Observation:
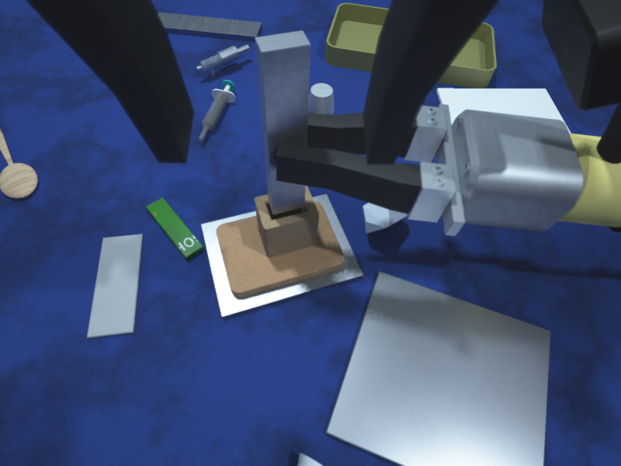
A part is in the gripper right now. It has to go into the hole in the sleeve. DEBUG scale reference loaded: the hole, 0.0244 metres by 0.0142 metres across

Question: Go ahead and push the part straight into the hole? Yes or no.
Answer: Yes. It's lined up and straight, so guide it straight in.

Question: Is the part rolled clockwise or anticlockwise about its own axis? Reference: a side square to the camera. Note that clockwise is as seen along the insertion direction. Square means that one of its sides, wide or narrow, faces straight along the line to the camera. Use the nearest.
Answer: Anticlockwise

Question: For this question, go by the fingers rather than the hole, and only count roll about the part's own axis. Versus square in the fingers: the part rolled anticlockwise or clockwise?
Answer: Anticlockwise

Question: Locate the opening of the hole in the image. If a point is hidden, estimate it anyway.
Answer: [286, 206]

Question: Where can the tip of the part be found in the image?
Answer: [286, 204]

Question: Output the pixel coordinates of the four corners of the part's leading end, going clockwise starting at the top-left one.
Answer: [268, 201], [299, 194], [304, 207], [273, 214]

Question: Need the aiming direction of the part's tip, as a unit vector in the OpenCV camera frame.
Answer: [-0.03, 0.56, 0.83]

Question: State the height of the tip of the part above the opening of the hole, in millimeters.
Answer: 3

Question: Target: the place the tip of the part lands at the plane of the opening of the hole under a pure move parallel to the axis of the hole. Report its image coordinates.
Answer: [286, 207]

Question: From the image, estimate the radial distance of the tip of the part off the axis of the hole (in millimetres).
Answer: 0
